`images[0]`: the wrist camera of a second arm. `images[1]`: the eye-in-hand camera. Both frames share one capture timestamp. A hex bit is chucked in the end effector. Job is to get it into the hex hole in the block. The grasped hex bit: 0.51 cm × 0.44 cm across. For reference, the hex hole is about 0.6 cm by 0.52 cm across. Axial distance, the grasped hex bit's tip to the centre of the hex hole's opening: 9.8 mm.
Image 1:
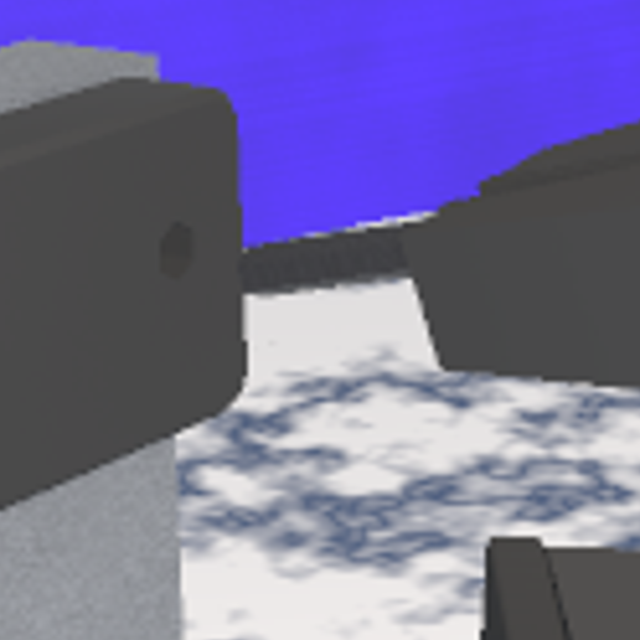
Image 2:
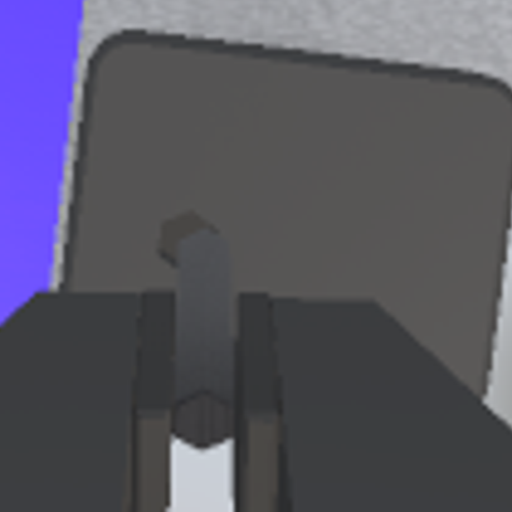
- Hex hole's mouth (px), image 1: [177, 251]
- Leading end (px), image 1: [251, 272]
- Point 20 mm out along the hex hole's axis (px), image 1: [345, 280]
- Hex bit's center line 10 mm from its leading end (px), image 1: [334, 260]
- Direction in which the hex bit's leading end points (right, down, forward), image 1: [-0.75, 0.11, 0.65]
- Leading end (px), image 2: [204, 253]
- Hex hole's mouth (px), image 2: [187, 241]
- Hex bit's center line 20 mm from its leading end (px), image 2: [203, 350]
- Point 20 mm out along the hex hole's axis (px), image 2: [195, 273]
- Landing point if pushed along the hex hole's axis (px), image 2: [199, 238]
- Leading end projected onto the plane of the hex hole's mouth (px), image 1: [170, 258]

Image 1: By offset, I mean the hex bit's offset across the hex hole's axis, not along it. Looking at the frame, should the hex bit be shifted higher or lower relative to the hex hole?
Higher

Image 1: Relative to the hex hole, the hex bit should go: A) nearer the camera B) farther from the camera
B

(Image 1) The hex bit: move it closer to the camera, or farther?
Farther

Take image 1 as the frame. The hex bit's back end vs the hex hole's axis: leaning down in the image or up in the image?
Up

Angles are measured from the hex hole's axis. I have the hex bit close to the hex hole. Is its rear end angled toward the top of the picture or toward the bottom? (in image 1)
Top
